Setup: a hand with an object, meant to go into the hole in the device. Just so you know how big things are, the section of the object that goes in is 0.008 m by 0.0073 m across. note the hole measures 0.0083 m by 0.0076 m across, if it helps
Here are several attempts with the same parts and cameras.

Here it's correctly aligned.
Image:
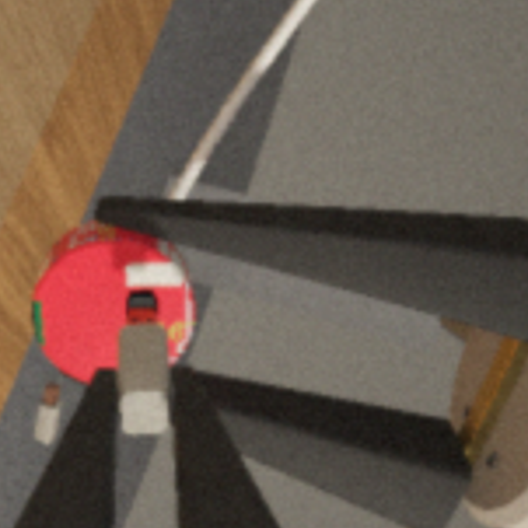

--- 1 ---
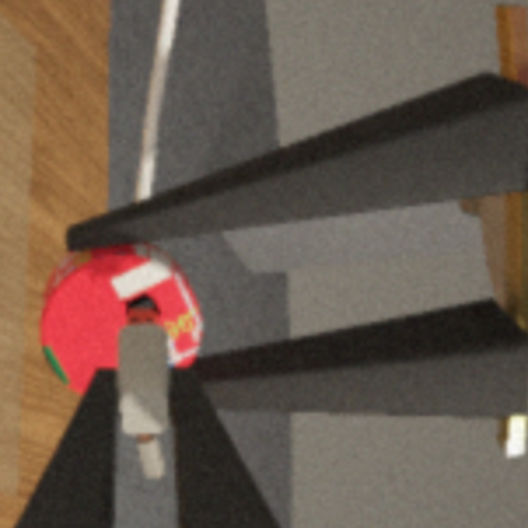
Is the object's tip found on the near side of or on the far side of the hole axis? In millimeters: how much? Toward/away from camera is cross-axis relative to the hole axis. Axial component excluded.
1.7 mm to the near side
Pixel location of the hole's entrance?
(141, 309)
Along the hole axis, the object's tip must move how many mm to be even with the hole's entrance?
12.2 mm

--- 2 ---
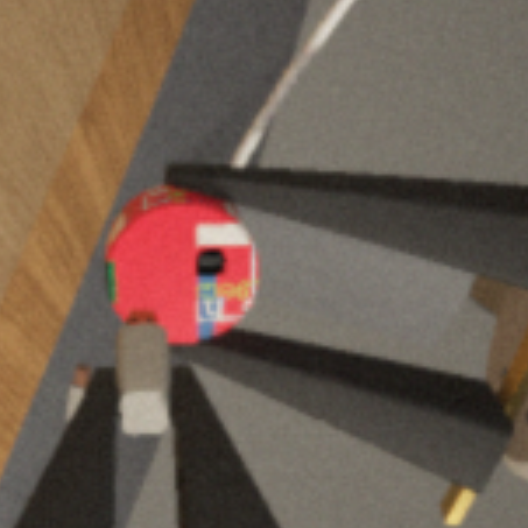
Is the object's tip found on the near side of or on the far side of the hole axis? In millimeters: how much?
2.2 mm to the far side
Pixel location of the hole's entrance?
(210, 262)
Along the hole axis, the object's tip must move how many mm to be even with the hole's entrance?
26.2 mm

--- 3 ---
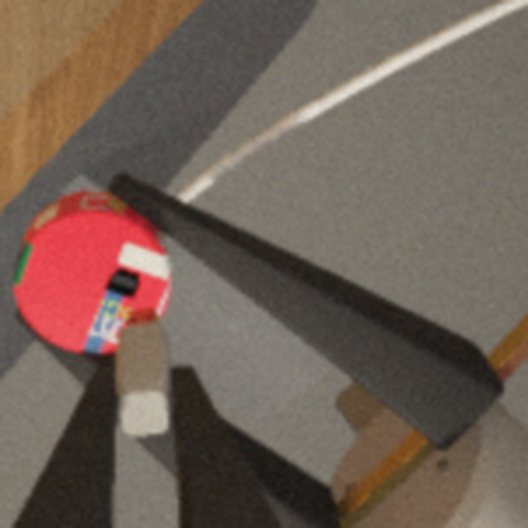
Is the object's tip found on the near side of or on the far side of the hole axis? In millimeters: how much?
0.8 mm to the far side
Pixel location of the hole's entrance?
(124, 282)
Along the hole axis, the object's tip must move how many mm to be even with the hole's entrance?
21.5 mm

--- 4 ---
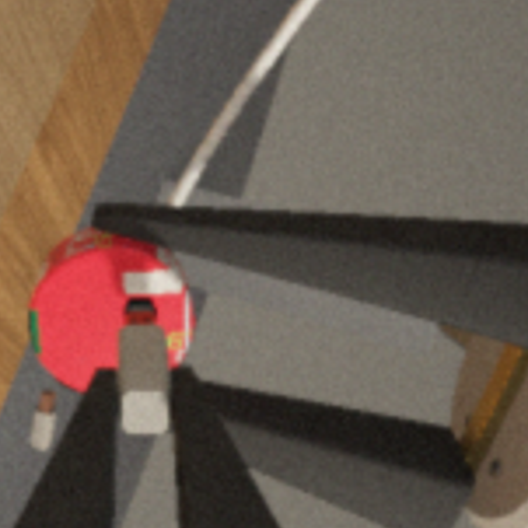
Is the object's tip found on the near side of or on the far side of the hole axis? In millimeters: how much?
0.1 mm to the near side
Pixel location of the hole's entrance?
(140, 311)
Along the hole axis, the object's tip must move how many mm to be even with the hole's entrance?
7.1 mm

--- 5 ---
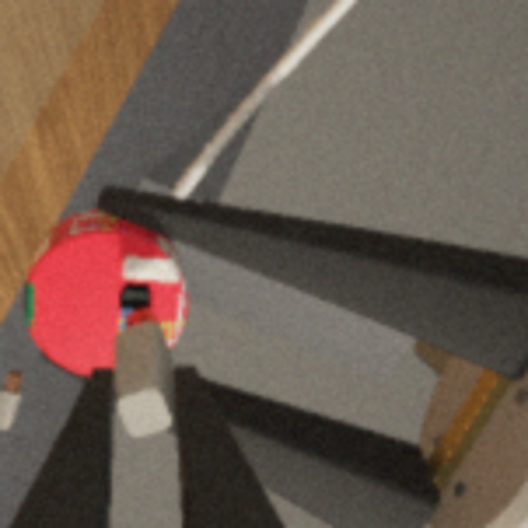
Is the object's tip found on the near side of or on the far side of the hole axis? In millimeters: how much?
1.7 mm to the far side
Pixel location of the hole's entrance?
(135, 296)
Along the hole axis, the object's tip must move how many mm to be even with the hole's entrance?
11.3 mm

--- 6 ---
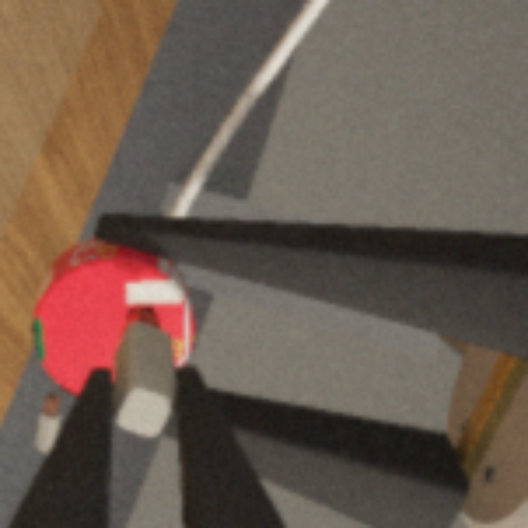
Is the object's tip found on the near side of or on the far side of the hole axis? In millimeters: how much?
4.5 mm to the near side
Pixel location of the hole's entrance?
(142, 320)
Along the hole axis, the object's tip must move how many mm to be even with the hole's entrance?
11.1 mm

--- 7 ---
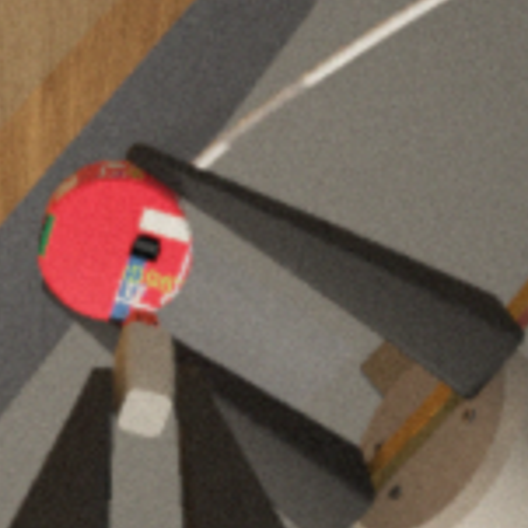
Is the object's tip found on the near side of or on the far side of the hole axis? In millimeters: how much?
7.6 mm to the far side
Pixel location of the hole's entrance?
(146, 247)
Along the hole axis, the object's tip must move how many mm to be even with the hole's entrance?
Unclear from this far: about 9 to 33 mm. A closer look would help.
